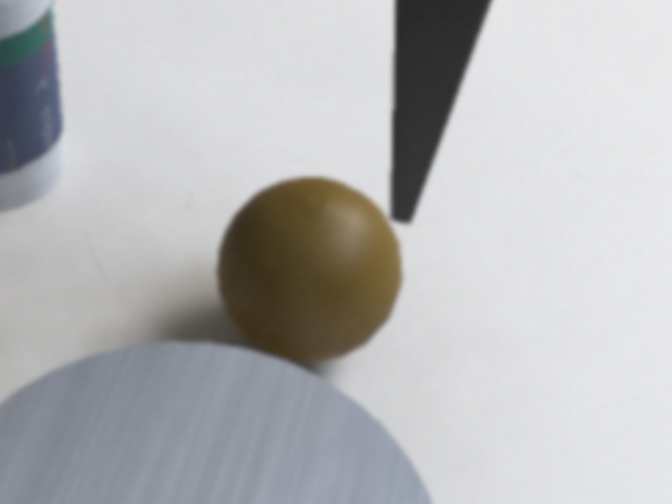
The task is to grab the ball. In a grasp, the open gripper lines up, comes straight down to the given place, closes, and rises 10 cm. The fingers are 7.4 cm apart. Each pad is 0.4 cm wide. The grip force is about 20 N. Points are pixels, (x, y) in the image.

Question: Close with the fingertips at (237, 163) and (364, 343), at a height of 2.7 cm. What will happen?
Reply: It's held firmly, and lifts cleanly.
